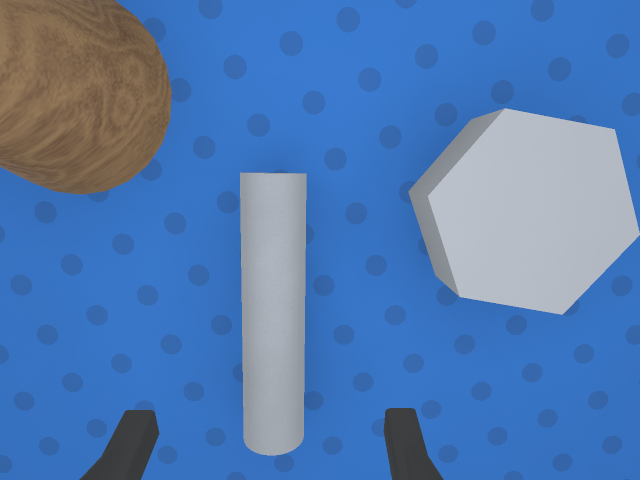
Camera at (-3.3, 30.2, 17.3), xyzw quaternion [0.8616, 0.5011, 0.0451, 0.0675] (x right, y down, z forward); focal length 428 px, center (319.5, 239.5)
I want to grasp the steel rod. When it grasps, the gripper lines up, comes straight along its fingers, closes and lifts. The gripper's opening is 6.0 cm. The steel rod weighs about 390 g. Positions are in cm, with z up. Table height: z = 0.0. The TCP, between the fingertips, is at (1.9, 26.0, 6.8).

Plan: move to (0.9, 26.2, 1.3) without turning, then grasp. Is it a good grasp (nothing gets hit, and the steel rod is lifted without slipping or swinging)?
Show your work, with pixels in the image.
Open fingertips: (201, 317) and (355, 316)
Their height above the table: 1.3 cm
Way in: clear.
The fingers overlap it by 1.3 cm from their tips.
Width at the pads: 2.4 cm
Once gripped, the pads press on it about 5° from head-on.
Weight: about 390 g
Center of mass: (273, 311)
The pads can hold that.
Answer: Yes

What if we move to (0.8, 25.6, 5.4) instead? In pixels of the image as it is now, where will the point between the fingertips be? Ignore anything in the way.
(245, 369)

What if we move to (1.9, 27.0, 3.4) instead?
(308, 349)
